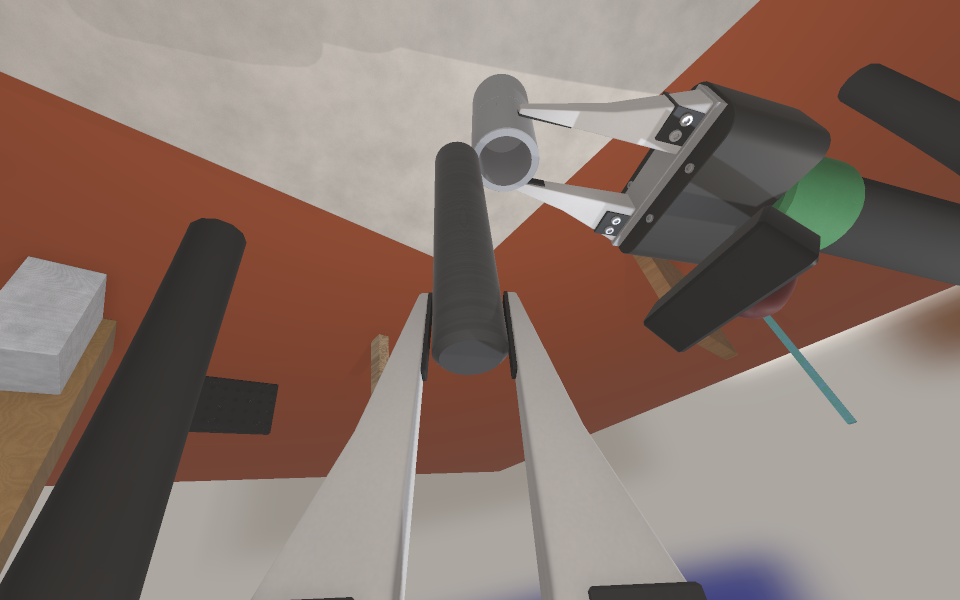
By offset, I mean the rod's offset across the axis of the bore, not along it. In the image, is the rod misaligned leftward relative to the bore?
Yes

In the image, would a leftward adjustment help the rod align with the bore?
No

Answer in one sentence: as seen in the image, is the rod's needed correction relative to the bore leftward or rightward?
Its needed correction is rightward.

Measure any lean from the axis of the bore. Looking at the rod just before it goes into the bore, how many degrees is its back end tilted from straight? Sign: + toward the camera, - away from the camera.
+3°

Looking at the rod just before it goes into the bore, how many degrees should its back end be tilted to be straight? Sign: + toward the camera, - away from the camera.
-3°

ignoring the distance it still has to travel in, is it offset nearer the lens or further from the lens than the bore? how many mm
nearer the lens, 2 mm

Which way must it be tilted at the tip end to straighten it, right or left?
right

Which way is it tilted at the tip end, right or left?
left
